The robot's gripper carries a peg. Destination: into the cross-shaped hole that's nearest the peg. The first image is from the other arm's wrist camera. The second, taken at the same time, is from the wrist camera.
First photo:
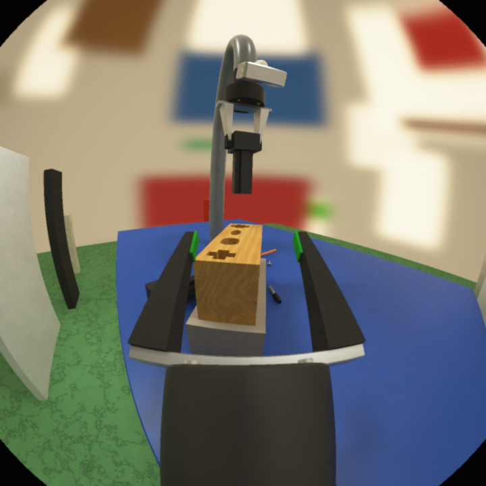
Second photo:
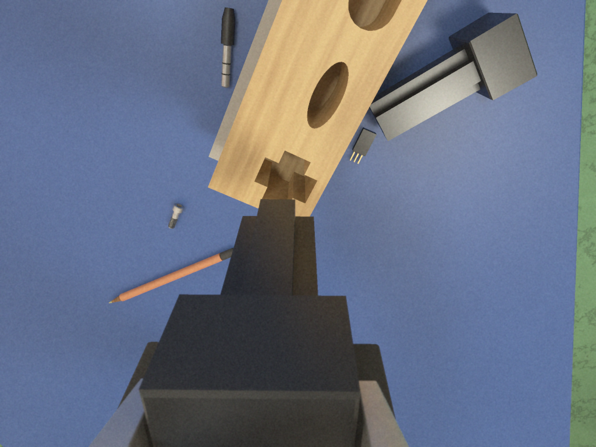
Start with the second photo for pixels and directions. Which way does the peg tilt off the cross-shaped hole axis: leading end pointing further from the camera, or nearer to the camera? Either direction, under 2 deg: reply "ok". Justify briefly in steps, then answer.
If it were straight, the peg would be seen about 29° from end-on
It's seen about 29° from end-on
Its back end leans 29 - 29 = 0°
Answer: ok

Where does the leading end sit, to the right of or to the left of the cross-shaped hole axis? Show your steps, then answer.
Leading end at [278, 231], cross-shaped hole at [285, 181]
Gap along the axis ≈ 55.5 mm
Pushed straight in, it lands at [283, 182]
Its miss has a component of 2.0 px to the left
Scale that way ≈ 1.81 px/mm
Offset = 2.0 / 1.81 = 1.1 mm
Answer: Left

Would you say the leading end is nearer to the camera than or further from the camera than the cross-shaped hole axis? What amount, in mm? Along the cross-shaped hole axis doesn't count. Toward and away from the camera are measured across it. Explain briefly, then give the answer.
The second photo: leading end at [278, 231], cross-shaped hole at [285, 181]
The first photo: leading end at [241, 193], cross-shaped hole at [240, 226]
Let g be the gap along the axis, d the offset away from the second photo's camera, and s the offset to the right in the second photo
s ≈ -1.1 mm
In the second photo it looks 21.9 mm out along the axis: 0.38 g + 0.93 d + 0.01 s = 21.9
In the first photo it looks 54.7 mm out along the axis: 0.98 g + 0.18 d - 0.04 s = 54.7
Solving: g = 55.6 mm, d = 0.8 mm
Answer: Further, 0.8 mm

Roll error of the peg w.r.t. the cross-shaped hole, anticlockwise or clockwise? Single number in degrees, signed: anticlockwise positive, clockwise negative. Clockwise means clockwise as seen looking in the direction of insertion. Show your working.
Across its leading end, its midline runs from [243, 230] to [313, 231]
Matched to the cross-shaped hole, that would run from [246, 217] to [309, 244]
So it's rolled about 25° anticlockwise
Answer: 25

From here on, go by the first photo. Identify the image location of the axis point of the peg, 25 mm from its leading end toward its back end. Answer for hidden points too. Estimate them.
[242, 179]

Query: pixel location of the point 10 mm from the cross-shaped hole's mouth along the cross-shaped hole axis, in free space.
[240, 220]

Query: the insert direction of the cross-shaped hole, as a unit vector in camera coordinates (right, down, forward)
[-0.03, 0.96, 0.27]

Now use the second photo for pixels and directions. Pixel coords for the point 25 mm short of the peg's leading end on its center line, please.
[275, 263]

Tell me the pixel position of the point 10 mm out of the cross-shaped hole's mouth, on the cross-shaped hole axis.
[285, 188]

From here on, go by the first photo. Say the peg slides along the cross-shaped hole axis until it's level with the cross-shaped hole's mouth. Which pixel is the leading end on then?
[240, 226]
